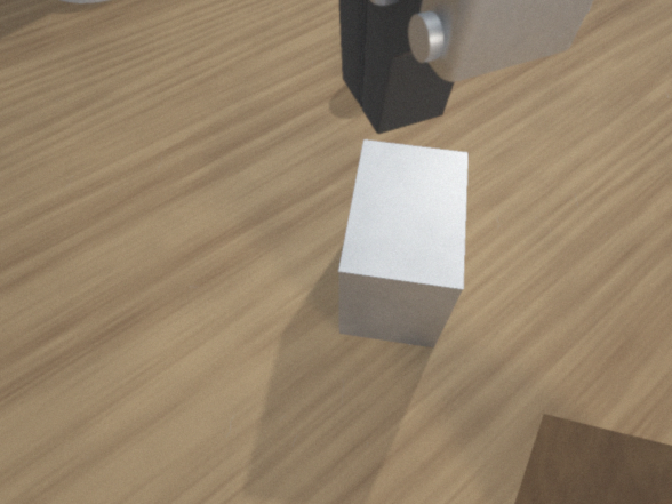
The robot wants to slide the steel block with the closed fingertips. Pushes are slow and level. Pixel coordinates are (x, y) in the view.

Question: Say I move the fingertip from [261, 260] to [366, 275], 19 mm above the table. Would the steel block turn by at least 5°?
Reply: Yes.
